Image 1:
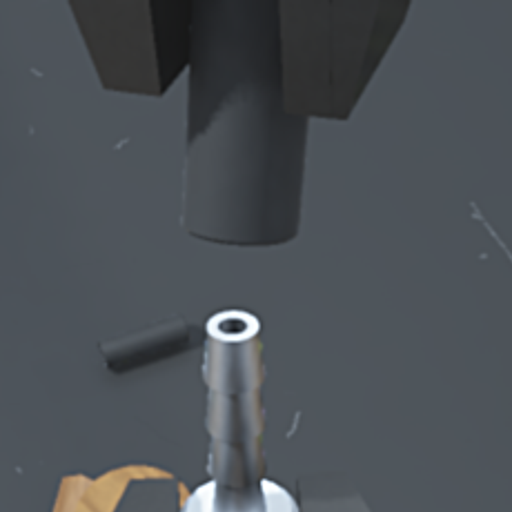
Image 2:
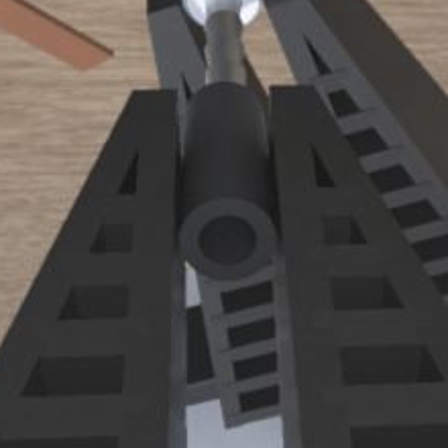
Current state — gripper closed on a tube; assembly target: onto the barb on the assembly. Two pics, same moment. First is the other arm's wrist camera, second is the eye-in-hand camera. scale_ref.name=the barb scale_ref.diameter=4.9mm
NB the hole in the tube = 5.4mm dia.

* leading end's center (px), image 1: (240, 231)
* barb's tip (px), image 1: (232, 326)
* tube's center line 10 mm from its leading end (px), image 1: (249, 93)
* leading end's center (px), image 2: (224, 116)
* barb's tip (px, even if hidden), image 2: (226, 101)
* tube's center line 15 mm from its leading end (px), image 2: (226, 181)
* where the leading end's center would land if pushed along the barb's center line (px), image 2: (223, 79)
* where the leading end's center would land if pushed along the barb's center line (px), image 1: (242, 301)
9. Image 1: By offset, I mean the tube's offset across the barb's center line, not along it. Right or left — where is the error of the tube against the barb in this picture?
Right
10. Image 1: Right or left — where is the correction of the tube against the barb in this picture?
Left
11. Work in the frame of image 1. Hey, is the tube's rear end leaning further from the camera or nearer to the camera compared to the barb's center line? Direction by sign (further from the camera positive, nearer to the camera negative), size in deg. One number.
+16
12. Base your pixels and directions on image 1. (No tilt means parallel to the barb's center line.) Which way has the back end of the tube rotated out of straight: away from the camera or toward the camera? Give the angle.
Away from the camera, 16°
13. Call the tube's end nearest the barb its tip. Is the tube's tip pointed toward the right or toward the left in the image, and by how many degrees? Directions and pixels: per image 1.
Toward the left, 5°
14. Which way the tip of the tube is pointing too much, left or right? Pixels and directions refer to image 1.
It points too much to the left.
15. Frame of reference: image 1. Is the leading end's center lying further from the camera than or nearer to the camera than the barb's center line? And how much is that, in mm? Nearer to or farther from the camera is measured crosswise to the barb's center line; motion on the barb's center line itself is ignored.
3.3 mm further
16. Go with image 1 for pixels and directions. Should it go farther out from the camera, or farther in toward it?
Farther in toward the camera, 3.3 mm.
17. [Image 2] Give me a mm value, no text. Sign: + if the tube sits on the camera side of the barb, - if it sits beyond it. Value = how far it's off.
3.4
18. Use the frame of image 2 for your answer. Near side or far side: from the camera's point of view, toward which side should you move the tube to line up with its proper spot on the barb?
Far side
